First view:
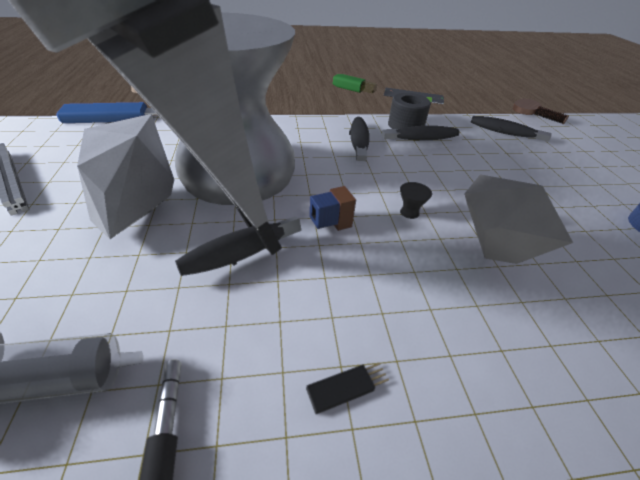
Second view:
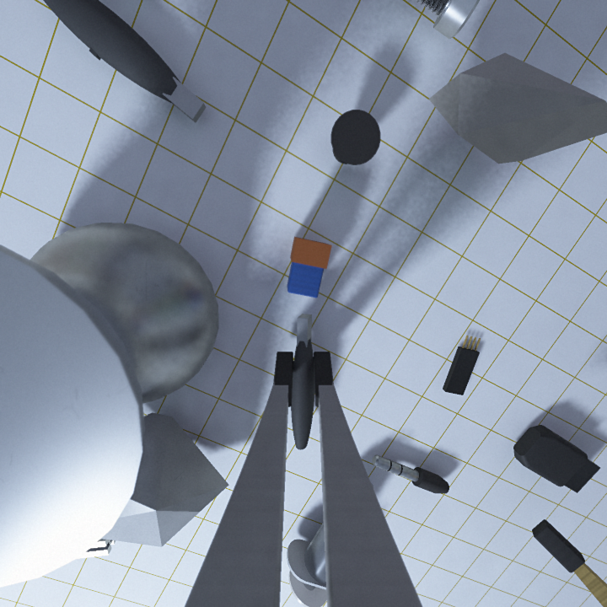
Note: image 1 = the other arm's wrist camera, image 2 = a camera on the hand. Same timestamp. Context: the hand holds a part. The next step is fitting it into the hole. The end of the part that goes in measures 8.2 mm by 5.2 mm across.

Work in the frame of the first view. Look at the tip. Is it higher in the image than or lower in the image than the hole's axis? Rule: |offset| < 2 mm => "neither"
lower
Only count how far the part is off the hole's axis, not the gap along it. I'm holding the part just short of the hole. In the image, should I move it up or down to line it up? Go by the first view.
up
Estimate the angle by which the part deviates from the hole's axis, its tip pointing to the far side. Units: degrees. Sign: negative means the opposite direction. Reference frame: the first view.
9
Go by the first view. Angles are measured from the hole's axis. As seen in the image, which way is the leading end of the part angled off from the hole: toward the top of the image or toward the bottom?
top
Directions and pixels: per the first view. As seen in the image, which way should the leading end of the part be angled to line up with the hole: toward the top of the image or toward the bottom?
bottom
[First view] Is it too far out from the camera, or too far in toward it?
Too far in toward the camera, 2.1 mm.
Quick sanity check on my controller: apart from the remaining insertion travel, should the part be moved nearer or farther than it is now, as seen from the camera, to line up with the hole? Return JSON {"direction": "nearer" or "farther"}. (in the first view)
{"direction": "farther"}
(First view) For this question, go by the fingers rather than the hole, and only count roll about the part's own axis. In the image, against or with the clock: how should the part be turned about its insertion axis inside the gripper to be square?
with the clock
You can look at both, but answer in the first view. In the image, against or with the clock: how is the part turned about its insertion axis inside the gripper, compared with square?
against the clock
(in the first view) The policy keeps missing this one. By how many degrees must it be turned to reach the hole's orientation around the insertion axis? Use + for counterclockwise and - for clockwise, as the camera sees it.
-20°
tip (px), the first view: (298, 223)
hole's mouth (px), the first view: (313, 212)
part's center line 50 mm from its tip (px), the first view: (218, 253)
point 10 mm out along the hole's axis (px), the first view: (298, 216)
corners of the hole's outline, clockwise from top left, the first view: (312, 204), (316, 209), (315, 221), (311, 215)
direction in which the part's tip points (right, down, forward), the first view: [0.82, -0.34, 0.45]
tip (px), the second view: (304, 315)
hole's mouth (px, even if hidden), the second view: (301, 291)
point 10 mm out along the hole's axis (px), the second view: (297, 311)
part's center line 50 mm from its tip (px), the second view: (302, 408)
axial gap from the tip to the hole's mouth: 11.7 mm
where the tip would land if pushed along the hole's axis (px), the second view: (309, 292)
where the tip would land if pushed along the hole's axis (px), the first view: (316, 218)
